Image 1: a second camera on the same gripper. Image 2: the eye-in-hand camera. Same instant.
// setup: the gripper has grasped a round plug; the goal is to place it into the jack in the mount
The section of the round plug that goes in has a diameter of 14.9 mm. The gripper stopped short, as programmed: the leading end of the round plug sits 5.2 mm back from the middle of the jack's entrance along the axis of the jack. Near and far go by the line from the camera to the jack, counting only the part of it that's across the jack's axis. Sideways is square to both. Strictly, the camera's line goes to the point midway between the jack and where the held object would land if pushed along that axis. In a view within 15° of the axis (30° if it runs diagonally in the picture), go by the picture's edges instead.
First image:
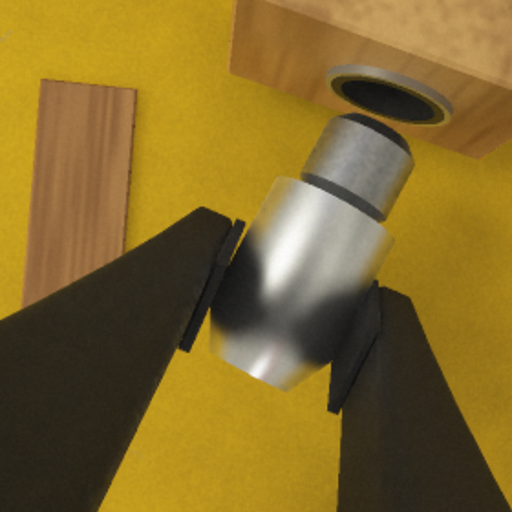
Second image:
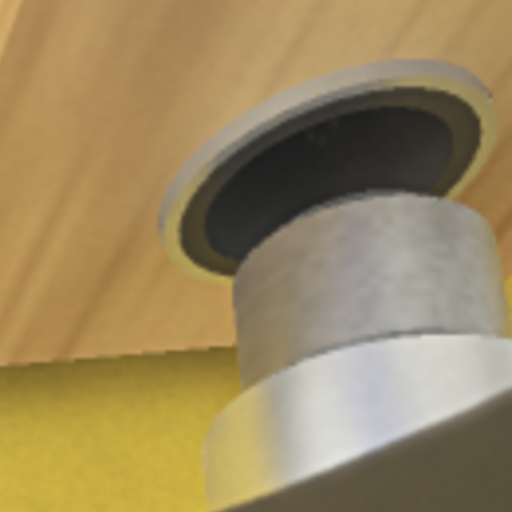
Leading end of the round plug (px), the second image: (355, 244)
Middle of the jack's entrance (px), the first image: (387, 101)
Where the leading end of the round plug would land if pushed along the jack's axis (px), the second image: (330, 180)
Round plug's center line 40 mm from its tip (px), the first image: (253, 362)
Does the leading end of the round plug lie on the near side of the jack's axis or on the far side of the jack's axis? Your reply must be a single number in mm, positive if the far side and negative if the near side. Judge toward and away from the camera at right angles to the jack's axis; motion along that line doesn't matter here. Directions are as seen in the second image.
-0.8
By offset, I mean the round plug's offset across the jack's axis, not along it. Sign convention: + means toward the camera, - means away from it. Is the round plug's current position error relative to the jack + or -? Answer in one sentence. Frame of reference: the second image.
The error is +.
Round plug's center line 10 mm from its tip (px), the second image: (375, 376)
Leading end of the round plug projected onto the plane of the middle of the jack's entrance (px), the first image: (388, 99)
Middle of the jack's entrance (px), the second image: (325, 189)
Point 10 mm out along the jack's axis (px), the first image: (369, 161)
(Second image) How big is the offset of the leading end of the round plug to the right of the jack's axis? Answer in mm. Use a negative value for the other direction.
0.4
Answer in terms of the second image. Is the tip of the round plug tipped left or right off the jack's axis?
Right
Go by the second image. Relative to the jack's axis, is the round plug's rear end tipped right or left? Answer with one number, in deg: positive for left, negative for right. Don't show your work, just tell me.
9
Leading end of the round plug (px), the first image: (378, 131)
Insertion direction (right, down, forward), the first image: [0.29, -0.95, 0.10]
